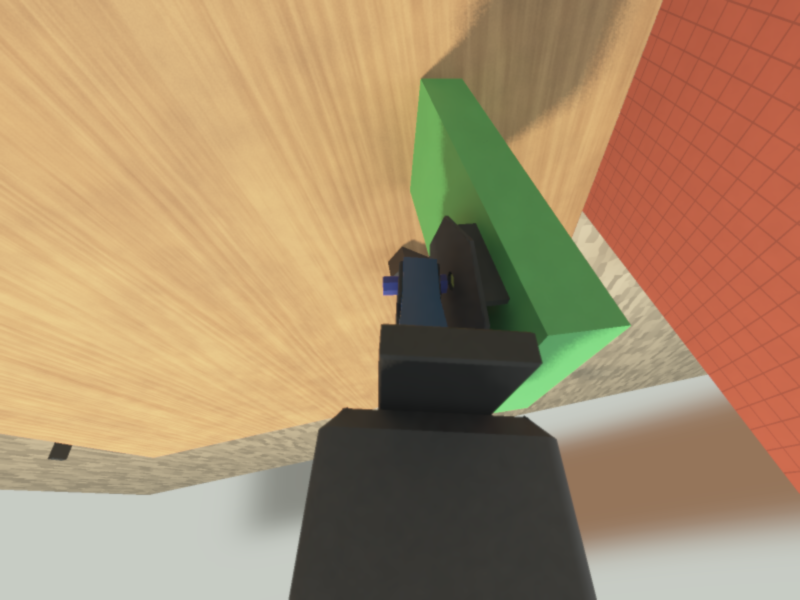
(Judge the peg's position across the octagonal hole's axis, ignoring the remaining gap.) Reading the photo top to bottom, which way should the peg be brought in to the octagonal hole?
Toward the top

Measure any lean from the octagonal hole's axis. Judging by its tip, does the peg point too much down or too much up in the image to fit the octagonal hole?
down

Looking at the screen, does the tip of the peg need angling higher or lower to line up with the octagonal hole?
Higher
